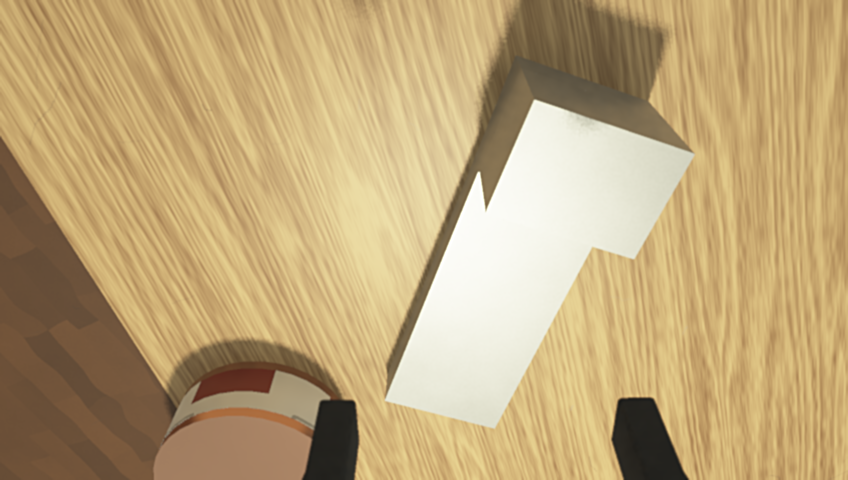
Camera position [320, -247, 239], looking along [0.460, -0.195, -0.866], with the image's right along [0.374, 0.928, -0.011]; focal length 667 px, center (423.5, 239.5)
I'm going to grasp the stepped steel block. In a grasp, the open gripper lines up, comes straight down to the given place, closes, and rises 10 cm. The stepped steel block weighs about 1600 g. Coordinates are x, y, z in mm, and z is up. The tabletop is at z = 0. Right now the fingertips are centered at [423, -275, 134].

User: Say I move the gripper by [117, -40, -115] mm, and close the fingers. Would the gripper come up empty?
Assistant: Yes
